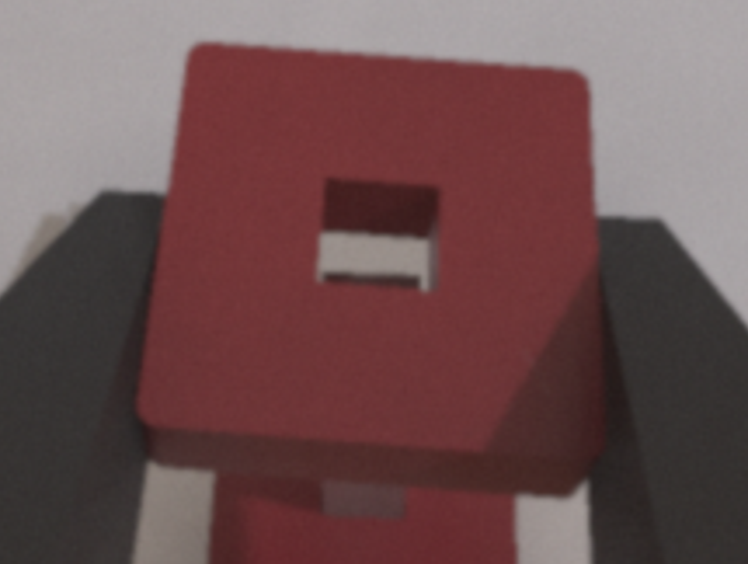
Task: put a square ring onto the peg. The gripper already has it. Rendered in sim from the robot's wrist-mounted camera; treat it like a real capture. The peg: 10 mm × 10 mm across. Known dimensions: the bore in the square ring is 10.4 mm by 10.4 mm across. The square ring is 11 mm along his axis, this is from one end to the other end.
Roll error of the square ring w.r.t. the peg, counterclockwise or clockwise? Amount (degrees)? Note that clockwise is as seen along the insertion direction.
Clockwise, 1°
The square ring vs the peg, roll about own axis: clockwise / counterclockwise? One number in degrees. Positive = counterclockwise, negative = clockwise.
-1
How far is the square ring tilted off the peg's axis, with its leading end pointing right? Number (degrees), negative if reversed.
-3
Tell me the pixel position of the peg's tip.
[370, 318]
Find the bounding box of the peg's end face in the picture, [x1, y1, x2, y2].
[318, 271, 421, 367]
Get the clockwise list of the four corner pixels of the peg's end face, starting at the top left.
[322, 271], [421, 274], [421, 367], [318, 363]
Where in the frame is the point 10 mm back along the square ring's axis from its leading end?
[379, 235]
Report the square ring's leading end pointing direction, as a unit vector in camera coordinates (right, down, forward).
[-0.03, 0.54, 0.84]
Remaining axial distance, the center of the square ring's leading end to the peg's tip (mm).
7.6 mm
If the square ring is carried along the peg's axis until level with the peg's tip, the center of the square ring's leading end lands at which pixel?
[370, 319]
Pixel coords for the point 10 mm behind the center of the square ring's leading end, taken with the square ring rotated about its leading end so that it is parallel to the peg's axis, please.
[374, 235]
